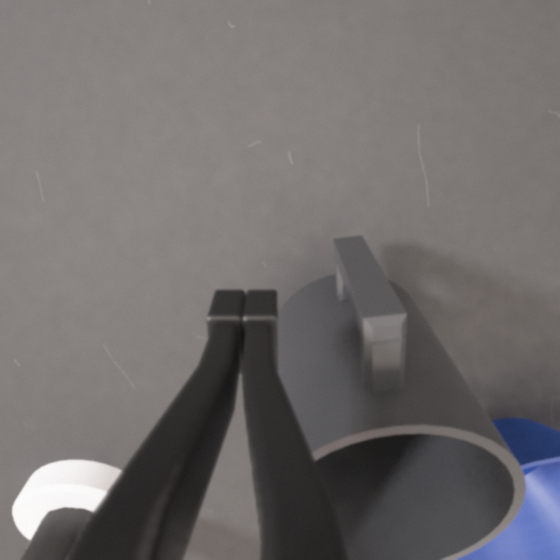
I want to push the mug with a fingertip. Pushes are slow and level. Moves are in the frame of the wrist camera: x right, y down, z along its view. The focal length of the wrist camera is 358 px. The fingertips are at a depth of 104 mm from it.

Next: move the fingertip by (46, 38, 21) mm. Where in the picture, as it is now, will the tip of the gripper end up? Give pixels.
(383, 420)

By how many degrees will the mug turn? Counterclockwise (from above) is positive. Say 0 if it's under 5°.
-16
